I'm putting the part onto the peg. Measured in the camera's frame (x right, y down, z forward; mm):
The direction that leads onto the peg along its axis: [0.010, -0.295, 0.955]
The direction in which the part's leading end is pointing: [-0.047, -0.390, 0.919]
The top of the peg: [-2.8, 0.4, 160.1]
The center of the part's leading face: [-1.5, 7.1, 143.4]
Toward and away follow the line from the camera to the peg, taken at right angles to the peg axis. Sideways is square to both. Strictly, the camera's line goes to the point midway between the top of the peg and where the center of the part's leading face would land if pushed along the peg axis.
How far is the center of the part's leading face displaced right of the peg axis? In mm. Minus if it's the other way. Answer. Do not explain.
1.5

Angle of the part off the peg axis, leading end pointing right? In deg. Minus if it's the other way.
-4

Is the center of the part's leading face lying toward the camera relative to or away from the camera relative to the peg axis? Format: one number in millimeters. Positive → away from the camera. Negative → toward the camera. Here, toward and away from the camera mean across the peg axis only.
1.4

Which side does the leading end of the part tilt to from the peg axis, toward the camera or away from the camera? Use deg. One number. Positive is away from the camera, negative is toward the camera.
-6
